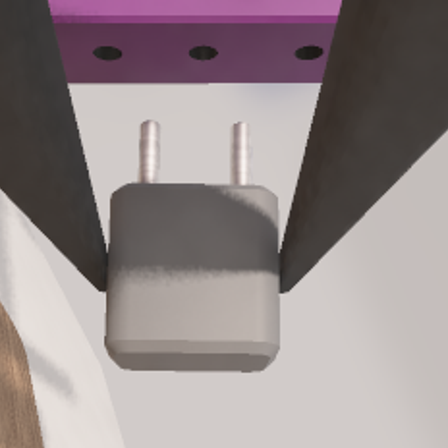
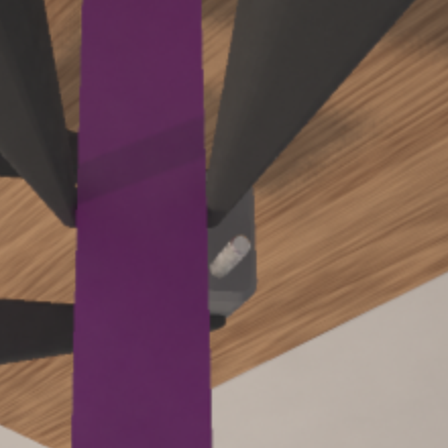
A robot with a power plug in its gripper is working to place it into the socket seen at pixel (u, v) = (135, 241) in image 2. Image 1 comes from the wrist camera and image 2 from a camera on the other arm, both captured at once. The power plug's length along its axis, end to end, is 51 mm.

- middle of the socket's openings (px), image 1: (256, 53)
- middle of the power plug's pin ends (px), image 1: (195, 125)
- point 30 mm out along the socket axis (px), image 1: (258, 217)
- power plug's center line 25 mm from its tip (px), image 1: (194, 236)
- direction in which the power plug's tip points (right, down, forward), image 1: [0.01, -0.98, 0.21]
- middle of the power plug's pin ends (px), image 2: (239, 201)
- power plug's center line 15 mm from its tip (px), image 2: (220, 227)
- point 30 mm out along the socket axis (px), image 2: (133, 287)
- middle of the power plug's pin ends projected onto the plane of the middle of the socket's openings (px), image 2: (242, 193)
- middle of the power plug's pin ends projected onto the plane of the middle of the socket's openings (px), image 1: (195, 106)

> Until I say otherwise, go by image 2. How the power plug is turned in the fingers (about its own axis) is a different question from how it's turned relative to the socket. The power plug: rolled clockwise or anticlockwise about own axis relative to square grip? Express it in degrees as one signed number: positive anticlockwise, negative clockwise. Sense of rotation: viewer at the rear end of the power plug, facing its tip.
0

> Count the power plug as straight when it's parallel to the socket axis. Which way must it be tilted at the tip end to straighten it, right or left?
left

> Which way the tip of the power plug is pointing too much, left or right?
It points too much to the right.

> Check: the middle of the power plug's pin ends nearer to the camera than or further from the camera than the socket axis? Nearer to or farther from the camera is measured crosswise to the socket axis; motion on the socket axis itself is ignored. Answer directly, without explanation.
further

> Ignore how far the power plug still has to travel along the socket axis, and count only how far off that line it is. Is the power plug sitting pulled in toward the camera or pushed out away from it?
Pushed out away from the camera, 15.1 mm.

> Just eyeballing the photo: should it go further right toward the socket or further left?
It should go further left.

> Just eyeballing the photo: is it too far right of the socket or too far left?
It's too far right.
